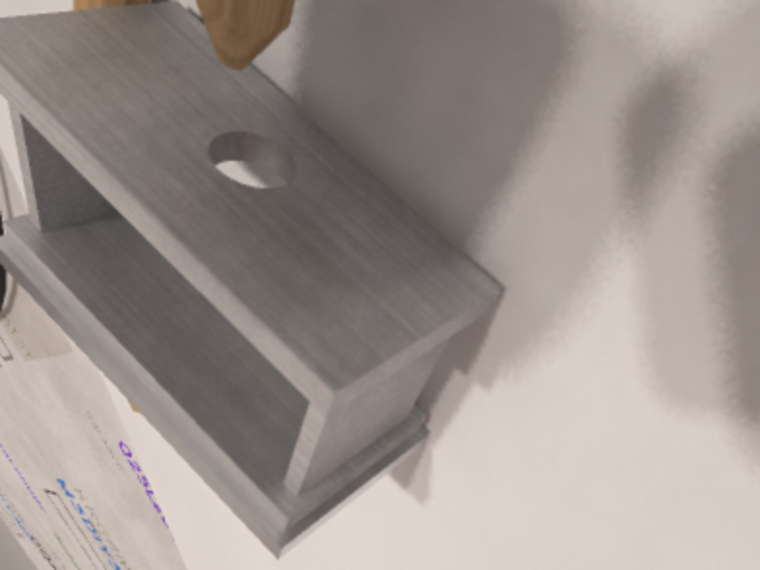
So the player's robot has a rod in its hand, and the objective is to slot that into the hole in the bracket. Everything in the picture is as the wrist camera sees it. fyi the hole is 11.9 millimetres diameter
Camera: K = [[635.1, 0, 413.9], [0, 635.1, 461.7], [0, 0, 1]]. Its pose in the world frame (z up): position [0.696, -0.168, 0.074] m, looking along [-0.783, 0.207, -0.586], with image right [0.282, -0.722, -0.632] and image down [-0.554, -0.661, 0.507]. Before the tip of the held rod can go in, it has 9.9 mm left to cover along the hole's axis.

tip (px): [231, 62]
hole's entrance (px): [253, 159]
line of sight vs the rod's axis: 66°
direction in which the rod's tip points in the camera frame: [-0.39, 0.55, 0.74]
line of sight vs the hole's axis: 56°
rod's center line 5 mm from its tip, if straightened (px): [235, 19]
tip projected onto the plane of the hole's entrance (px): [224, 135]
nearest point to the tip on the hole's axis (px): [263, 87]

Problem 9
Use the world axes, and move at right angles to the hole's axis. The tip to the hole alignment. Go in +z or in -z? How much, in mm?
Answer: 0 mm

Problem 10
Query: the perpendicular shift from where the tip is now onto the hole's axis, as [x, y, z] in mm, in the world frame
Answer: [-0.3, -5.5, -0.5]

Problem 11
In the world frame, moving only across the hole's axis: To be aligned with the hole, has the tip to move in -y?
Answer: yes

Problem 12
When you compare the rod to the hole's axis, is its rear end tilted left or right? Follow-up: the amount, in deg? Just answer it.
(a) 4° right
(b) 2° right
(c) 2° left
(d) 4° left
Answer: a

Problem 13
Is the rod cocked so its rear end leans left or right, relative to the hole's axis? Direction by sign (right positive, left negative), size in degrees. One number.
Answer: 4

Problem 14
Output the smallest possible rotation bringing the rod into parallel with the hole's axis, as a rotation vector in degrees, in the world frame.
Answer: [0, -5, 1]

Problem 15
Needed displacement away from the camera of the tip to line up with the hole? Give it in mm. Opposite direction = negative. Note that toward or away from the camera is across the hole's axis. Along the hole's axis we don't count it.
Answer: -4

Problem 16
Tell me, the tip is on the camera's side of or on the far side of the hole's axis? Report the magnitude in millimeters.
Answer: far side, 4 mm
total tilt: 5°
